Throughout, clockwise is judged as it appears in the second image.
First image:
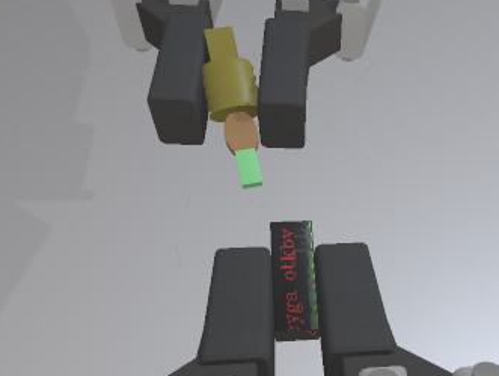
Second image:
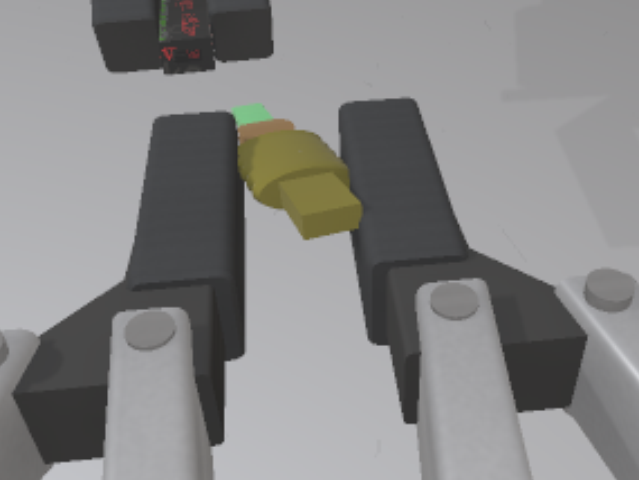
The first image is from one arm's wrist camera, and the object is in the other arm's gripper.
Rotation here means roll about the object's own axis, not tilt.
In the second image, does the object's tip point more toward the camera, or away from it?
Away
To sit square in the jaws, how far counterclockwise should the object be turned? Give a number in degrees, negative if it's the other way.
-1
